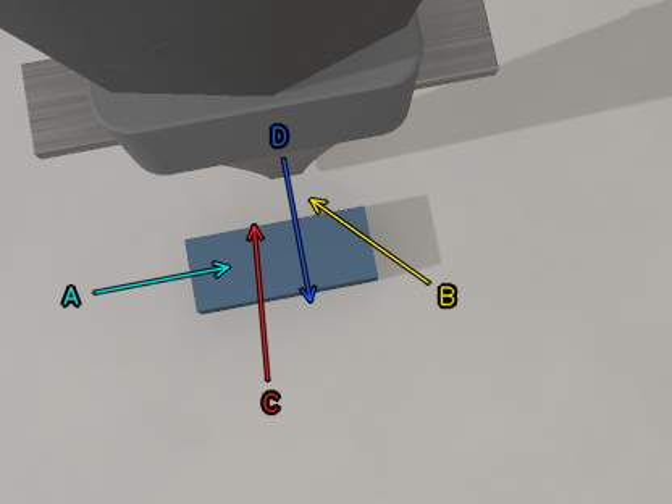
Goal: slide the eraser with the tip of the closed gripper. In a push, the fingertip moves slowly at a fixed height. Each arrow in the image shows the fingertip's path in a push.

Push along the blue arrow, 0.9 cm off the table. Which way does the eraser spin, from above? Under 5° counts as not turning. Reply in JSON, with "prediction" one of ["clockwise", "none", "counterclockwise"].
{"prediction": "clockwise"}

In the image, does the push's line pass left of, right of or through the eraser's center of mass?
Right of it

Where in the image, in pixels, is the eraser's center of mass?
(282, 260)

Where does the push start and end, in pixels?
From (283, 158) to (310, 301)
